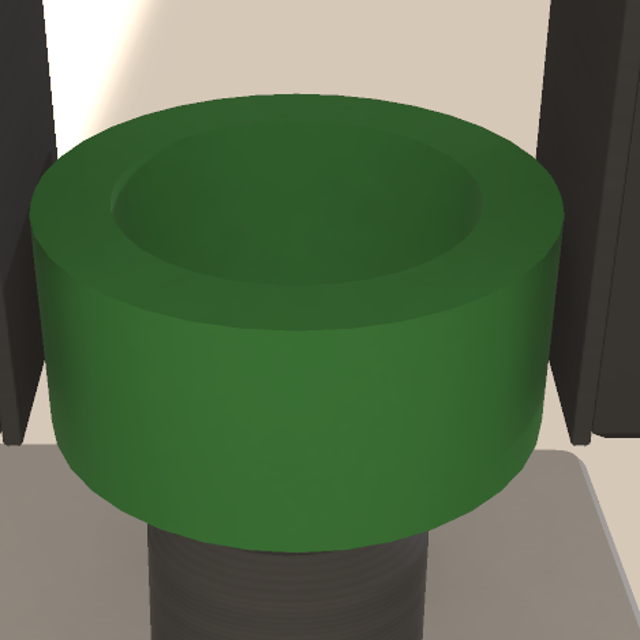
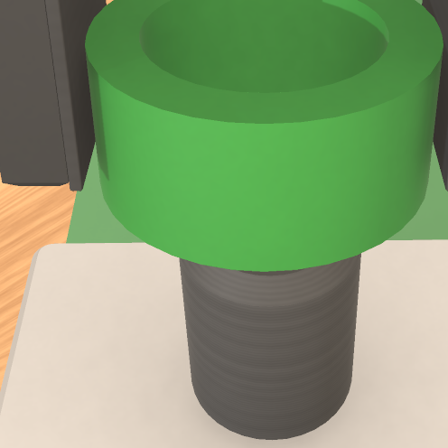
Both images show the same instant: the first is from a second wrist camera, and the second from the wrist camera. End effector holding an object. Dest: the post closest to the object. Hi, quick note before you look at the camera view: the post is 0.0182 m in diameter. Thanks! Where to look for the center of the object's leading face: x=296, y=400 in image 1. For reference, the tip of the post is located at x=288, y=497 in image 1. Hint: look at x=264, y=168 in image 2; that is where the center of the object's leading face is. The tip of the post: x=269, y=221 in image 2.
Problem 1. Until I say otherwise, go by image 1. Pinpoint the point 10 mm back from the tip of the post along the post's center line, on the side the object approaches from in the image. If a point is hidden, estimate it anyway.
x=290, y=354

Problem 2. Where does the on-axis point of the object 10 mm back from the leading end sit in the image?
x=296, y=258

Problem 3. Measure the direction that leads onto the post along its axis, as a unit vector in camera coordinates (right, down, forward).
[-0.01, 0.90, 0.43]

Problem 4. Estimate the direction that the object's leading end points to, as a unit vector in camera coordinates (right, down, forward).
[0.00, 0.84, 0.55]

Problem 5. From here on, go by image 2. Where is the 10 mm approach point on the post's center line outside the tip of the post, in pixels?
x=268, y=142

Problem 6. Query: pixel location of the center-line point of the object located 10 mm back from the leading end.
x=264, y=73

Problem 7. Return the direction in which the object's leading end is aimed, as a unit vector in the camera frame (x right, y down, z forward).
[0.00, 0.84, 0.55]

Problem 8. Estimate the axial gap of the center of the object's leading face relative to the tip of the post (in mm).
6.9

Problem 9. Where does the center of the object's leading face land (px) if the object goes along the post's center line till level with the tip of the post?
x=265, y=221

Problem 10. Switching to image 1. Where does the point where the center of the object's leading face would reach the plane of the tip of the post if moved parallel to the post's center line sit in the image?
x=295, y=497

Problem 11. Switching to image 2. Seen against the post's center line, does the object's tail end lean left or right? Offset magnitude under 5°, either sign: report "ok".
ok

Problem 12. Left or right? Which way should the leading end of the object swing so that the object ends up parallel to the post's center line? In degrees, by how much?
1° right

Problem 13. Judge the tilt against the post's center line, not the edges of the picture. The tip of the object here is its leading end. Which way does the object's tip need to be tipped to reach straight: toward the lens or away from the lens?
Away from the lens, by 8°.

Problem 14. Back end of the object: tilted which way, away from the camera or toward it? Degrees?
Away from the camera, 8°

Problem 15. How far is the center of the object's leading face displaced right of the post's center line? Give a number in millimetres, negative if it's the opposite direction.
-0.4

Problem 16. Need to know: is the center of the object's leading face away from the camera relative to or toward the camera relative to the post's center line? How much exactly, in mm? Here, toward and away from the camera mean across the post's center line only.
0.0 mm
